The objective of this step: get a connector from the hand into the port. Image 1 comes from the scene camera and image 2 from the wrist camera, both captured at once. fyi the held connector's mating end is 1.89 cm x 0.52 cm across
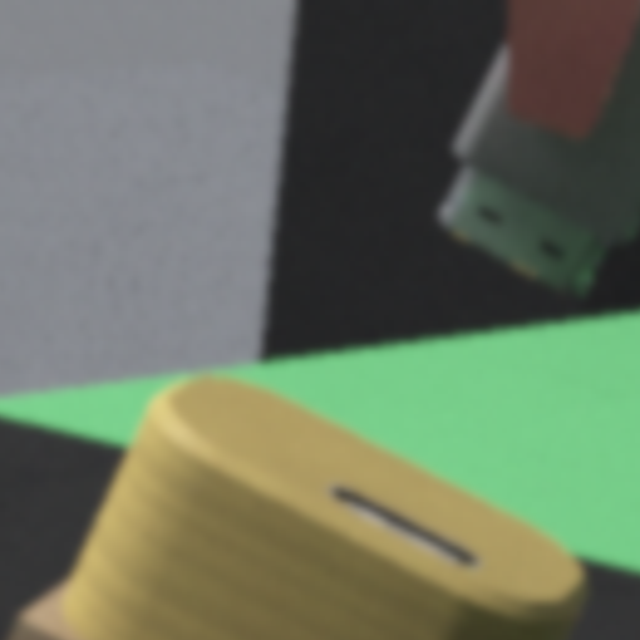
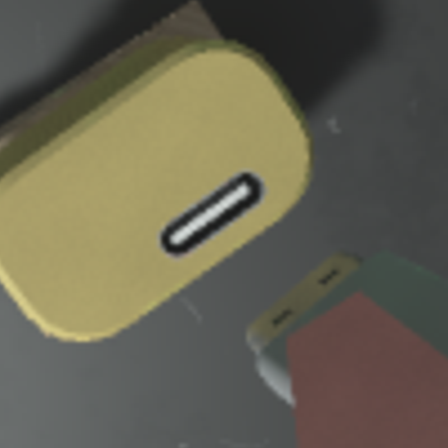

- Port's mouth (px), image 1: (404, 526)
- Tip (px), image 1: (510, 254)
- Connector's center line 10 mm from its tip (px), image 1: (547, 183)
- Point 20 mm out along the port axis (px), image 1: (471, 377)
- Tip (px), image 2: (301, 301)
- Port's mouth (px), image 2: (211, 215)
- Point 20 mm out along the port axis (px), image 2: (246, 238)
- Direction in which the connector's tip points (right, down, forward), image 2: [-0.21, -0.28, 0.94]
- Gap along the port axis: 37 mm
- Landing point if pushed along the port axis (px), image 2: (227, 246)
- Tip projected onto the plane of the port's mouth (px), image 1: (385, 534)
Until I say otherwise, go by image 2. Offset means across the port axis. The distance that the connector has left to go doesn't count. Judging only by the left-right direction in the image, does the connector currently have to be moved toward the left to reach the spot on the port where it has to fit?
Yes
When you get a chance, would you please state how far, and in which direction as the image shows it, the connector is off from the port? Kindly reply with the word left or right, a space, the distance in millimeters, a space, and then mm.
right 3 mm
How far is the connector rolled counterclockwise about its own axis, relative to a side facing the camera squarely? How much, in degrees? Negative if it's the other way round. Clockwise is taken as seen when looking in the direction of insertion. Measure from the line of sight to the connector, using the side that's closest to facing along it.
-16.0
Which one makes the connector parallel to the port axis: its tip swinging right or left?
Right
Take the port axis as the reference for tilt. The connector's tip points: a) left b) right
a
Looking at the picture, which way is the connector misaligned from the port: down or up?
Down
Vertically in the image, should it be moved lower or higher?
Higher
